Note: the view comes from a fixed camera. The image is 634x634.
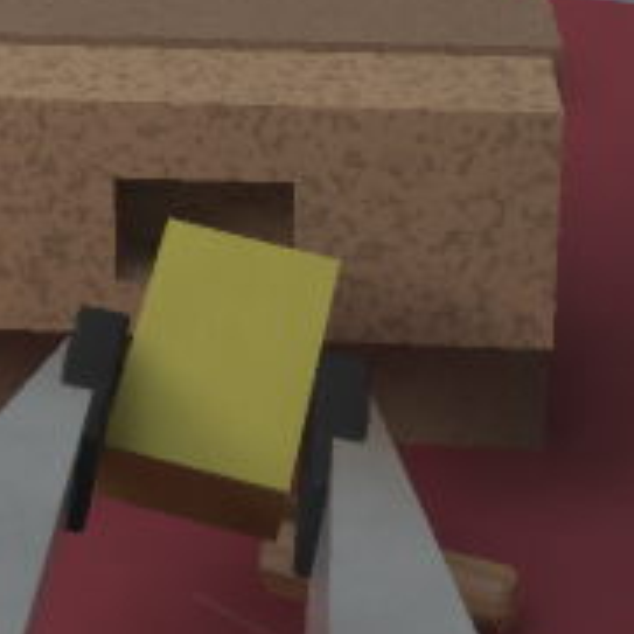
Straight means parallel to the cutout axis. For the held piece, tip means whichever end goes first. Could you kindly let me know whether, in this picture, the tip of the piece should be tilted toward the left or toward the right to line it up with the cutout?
The tip should be tilted toward the left.
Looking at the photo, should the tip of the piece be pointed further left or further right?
It should be pointed further left.
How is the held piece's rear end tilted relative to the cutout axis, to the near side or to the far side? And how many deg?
31° to the far side
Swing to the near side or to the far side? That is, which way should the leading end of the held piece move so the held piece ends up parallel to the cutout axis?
far side
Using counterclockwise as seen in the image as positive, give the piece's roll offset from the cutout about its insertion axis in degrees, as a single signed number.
-10
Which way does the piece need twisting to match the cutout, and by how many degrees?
Counterclockwise, 10°
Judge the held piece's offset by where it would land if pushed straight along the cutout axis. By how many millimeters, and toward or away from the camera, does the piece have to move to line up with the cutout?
3.1 mm away from the camera.
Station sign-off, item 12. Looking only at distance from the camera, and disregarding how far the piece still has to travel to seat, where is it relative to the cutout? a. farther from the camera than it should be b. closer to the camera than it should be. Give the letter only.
b
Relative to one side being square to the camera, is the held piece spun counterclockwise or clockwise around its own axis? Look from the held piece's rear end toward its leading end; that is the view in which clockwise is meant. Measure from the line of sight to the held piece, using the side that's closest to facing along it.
counterclockwise
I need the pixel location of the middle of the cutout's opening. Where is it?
(203, 233)
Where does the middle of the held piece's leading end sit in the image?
(249, 268)
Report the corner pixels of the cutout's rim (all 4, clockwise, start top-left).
(114, 177), (293, 182), (293, 288), (116, 282)
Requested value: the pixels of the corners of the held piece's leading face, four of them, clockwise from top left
(168, 218), (340, 260), (327, 316), (162, 274)
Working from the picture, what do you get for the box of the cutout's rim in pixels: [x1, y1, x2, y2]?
[114, 177, 293, 288]
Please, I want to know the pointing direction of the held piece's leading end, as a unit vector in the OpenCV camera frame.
[0.23, -0.70, 0.67]
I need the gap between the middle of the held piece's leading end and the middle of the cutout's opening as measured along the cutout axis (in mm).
15.7
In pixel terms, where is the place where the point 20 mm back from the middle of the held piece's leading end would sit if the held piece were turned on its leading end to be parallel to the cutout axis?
(240, 331)
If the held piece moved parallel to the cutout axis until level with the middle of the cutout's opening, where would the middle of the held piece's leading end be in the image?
(255, 223)
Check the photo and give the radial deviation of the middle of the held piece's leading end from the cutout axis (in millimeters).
8.4
